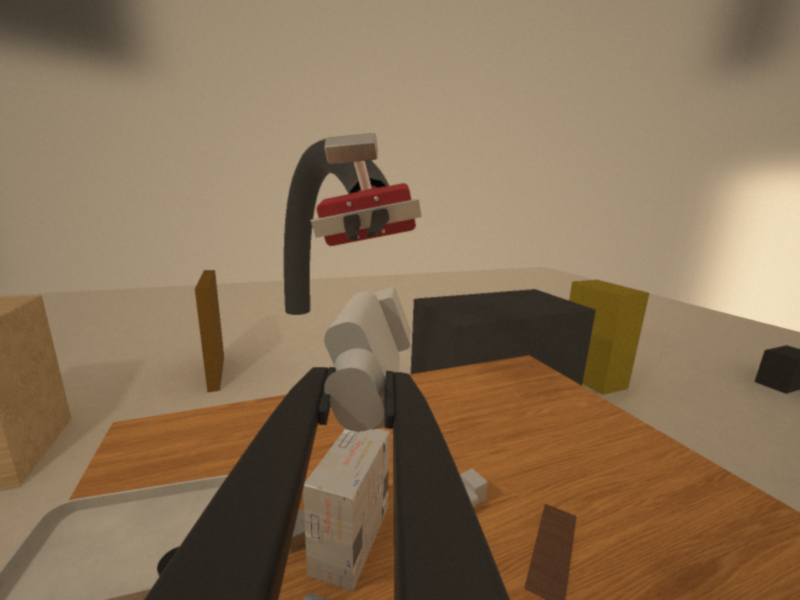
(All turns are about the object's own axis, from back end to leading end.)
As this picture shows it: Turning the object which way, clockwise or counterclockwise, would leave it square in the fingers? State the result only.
clockwise
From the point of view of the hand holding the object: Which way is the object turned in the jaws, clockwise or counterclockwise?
counterclockwise
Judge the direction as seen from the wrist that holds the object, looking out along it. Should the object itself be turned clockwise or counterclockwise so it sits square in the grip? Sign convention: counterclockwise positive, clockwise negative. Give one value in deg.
-25
